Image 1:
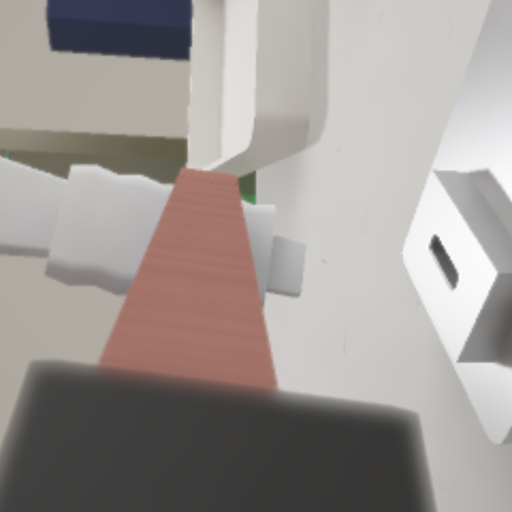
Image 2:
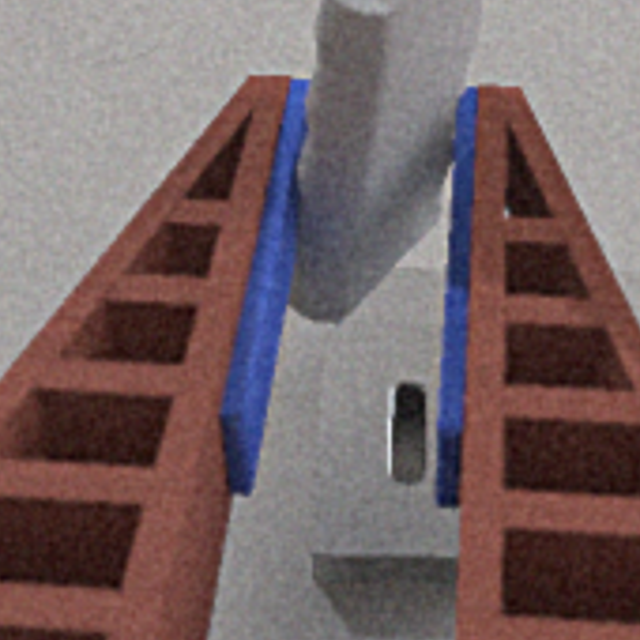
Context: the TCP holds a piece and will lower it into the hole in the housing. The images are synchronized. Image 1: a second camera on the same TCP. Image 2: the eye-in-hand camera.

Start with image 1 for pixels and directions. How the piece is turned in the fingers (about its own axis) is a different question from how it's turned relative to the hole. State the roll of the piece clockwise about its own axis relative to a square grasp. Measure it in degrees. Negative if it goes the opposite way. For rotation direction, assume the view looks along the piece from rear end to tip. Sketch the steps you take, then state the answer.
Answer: Across its tip, its midline runs from [299, 296] to [304, 244]
Square in the fingers, that would run from [303, 289] to [299, 251]
So it's rolled about 30° clockwise
=> 30
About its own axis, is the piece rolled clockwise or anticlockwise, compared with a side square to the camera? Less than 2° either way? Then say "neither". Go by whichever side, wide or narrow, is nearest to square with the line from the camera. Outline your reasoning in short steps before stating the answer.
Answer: Across its tip, its midline runs from [299, 296] to [304, 244]
Square to the camera, that would run from [296, 297] to [307, 243]
So it's rolled about 17° anticlockwise
=> anticlockwise
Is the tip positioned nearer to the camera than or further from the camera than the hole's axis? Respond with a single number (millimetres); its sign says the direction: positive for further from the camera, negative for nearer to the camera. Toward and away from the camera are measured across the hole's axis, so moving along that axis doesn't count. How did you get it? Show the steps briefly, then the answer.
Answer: Image 1: tip at [301, 270], hole at [443, 261]
Image 2: tip at [358, 292], hole at [408, 431]
Let g be the gap along the axis, d the offset away from image 1's camera, and s the offset downward in image 1
s ≈ 1.8 mm
In image 1 it looks 19.9 mm out along the axis: 0.89 g + 0.45 d = 19.9
In image 2 it looks -4.3 mm across the axis (right is positive): -0.65 d - 0.76 s = -4.3
Solving: g = 20.1 mm, d = 4.5 mm
=> 4.5
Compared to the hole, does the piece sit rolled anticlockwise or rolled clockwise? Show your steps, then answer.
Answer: Across its tip, its midline runs from [299, 296] to [304, 244]
Matched to the hole, that would run from [304, 288] to [299, 252]
So it's rolled about 34° clockwise
=> clockwise
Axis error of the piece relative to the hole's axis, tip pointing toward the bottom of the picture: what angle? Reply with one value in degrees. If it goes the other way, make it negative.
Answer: 10
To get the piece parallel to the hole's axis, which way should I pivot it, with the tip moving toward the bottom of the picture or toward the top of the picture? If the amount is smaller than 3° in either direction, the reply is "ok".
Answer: up
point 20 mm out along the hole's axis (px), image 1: [311, 257]
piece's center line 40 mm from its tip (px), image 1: [31, 213]
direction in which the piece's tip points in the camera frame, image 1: [0.97, 0.22, 0.13]
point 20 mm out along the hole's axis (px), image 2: [409, 316]
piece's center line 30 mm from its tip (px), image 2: [404, 18]
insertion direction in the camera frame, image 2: [0.00, 0.70, 0.72]
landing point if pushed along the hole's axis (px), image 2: [363, 408]
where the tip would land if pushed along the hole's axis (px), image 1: [429, 273]
